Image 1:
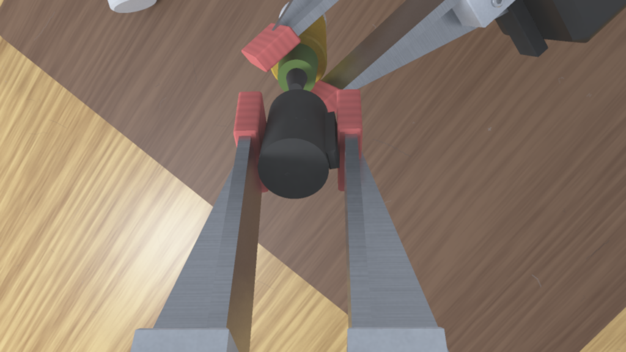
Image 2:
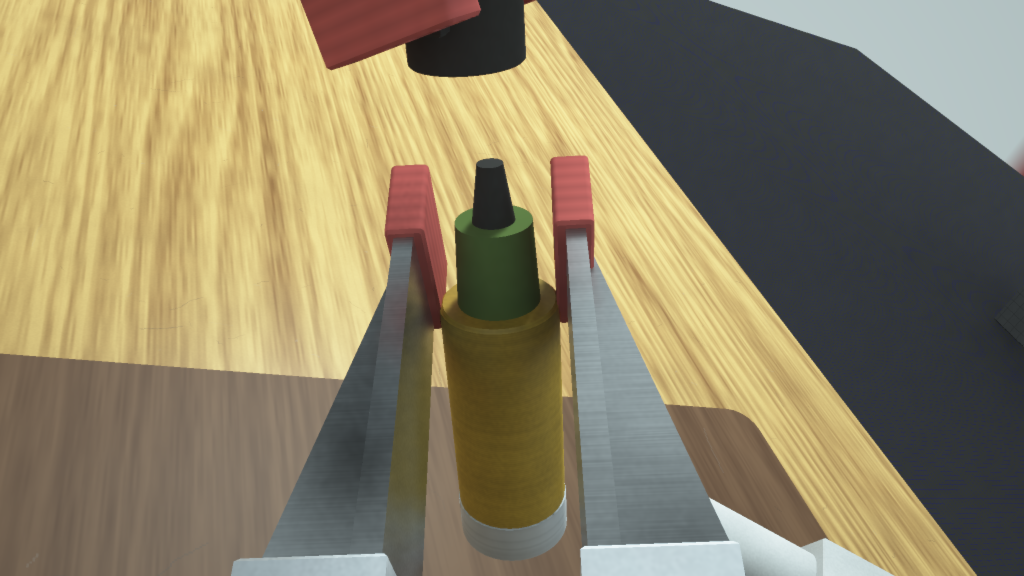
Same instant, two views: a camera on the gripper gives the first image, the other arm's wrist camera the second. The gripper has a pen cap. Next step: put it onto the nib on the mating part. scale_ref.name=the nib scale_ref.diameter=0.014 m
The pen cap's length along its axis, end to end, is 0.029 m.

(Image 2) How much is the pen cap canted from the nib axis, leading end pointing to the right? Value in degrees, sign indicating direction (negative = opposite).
0
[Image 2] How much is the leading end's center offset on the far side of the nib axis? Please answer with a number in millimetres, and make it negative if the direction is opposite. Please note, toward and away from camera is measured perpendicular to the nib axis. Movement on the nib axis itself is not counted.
0
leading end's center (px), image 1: [298, 116]
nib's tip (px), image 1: [295, 89]
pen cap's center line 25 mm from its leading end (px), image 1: [294, 161]
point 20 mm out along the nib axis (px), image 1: [292, 117]
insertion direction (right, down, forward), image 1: [0.01, -0.53, 0.85]
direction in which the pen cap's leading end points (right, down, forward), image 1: [0.02, -0.54, 0.84]
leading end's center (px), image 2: [467, 61]
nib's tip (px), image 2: [489, 163]
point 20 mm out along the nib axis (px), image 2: [480, 31]
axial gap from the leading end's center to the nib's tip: 16 mm
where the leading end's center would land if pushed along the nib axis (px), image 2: [475, 164]
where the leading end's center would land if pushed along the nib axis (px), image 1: [300, 94]
